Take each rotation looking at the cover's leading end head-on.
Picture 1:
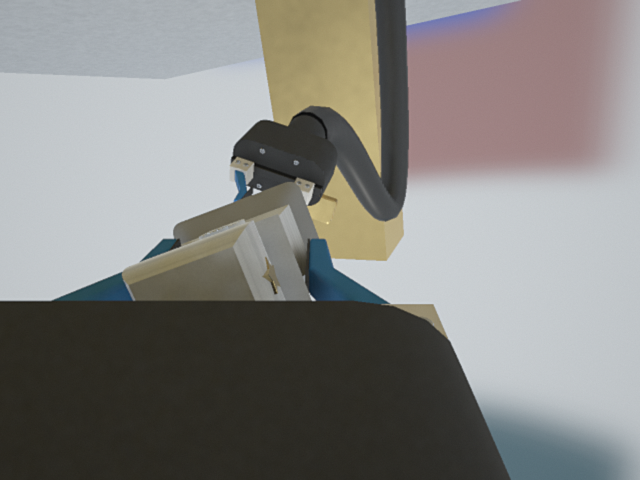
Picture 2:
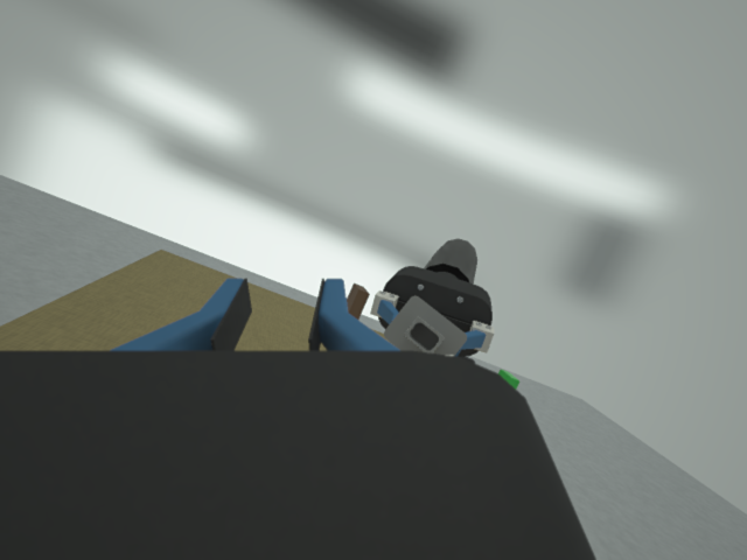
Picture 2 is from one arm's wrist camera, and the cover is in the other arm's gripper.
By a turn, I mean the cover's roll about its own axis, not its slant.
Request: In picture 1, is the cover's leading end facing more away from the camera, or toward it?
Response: away
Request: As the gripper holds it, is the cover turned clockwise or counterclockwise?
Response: clockwise
